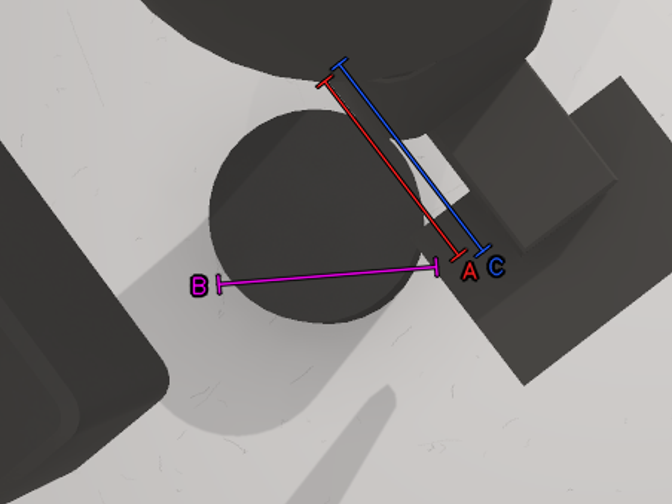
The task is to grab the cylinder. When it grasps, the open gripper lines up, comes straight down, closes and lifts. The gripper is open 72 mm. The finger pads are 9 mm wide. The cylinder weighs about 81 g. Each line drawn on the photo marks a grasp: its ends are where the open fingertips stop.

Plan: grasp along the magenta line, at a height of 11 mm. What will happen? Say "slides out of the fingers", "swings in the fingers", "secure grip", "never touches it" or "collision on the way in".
secure grip
